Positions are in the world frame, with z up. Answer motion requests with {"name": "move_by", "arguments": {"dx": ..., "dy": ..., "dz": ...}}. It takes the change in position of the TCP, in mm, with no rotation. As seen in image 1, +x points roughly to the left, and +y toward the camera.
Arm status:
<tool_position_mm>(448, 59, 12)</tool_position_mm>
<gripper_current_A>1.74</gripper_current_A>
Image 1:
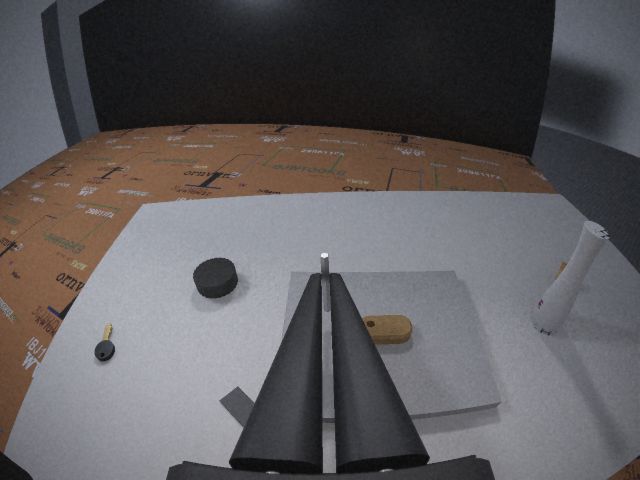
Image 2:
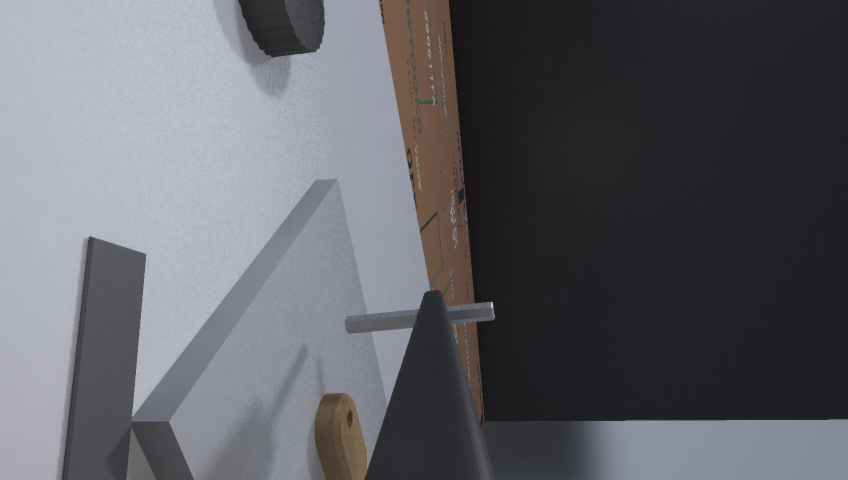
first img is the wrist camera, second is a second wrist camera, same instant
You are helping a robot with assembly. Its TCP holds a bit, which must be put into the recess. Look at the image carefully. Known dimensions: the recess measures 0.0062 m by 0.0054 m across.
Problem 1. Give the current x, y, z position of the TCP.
(448, 59, 12)
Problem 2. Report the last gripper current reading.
1.74 A
